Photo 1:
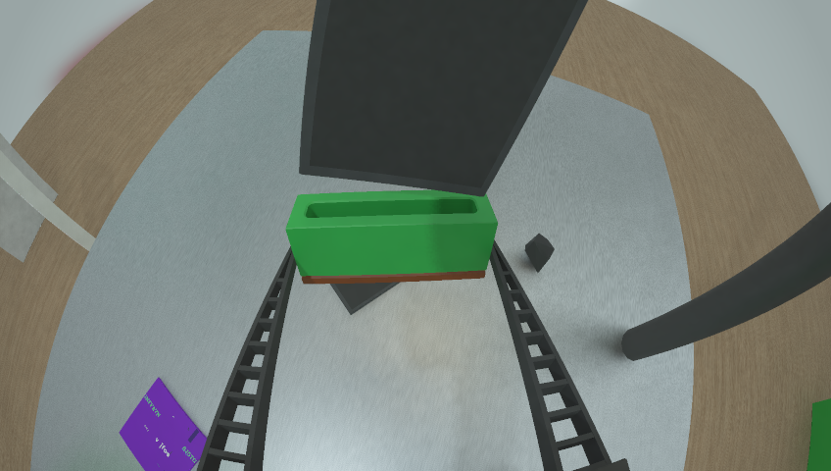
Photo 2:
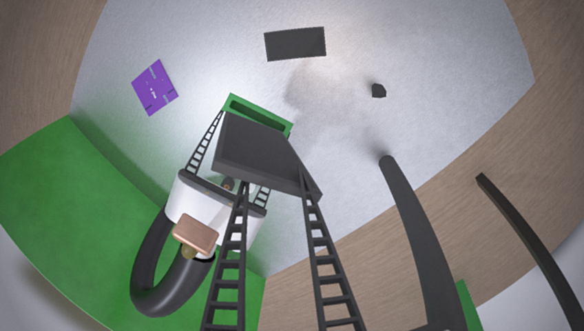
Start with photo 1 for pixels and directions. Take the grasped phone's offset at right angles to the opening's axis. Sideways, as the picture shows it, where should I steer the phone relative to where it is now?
Further left
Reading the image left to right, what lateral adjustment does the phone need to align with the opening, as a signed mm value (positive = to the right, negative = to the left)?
-2.2 mm
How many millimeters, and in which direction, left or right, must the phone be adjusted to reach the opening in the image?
2.2 mm, left
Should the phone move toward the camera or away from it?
away
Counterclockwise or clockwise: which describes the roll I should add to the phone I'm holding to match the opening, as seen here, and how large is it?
Clockwise, 4°.
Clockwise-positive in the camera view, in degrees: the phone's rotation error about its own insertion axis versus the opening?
-4°
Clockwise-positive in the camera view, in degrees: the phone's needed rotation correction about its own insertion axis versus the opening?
4°
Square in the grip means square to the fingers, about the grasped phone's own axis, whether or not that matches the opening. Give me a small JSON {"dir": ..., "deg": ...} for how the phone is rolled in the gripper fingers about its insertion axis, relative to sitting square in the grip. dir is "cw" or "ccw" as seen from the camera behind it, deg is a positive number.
{"dir": "cw", "deg": 26}
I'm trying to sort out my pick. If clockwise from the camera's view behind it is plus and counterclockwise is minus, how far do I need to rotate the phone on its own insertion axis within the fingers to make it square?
-26°
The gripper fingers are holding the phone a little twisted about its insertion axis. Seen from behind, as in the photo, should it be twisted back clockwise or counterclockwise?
Counterclockwise
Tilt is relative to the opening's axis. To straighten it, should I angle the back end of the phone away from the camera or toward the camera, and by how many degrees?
Away from the camera, 8 degrees
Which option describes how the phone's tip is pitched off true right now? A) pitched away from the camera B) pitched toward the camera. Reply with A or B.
A
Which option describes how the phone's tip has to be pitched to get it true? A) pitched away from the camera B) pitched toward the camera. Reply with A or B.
B
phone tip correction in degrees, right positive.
14
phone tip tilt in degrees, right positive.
-14
